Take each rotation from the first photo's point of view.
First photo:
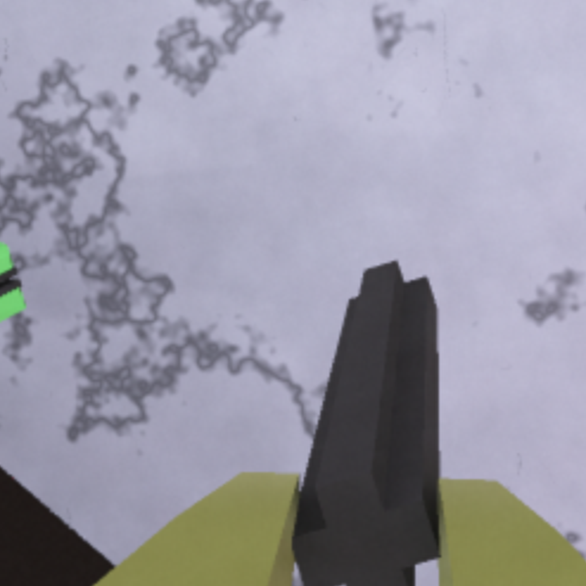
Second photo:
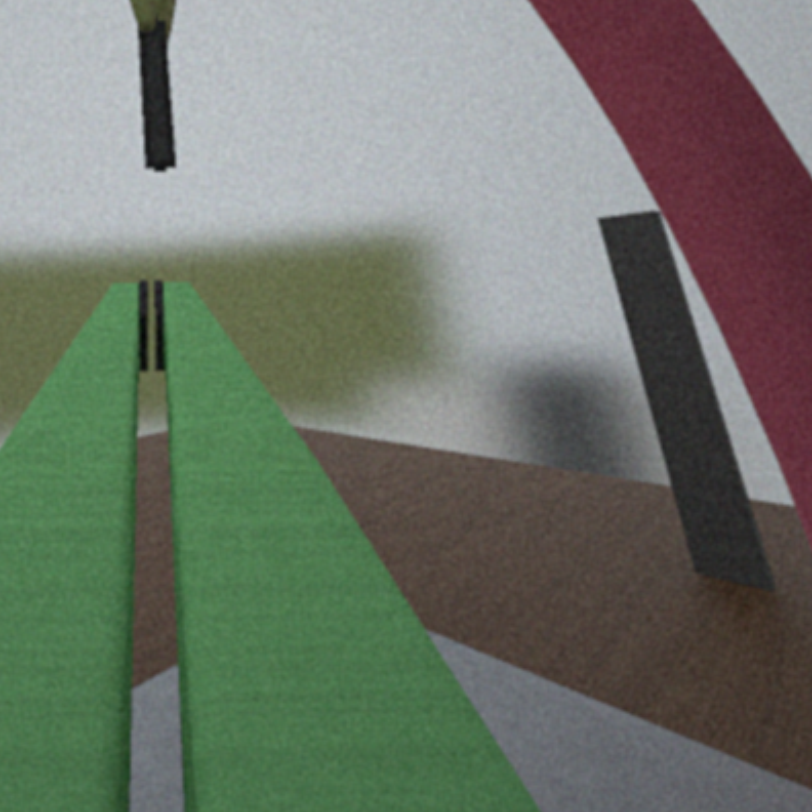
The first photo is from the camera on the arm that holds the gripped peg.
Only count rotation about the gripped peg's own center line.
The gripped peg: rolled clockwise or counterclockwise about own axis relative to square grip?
counterclockwise

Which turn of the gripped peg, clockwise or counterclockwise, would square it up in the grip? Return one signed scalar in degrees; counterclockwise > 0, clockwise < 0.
-19
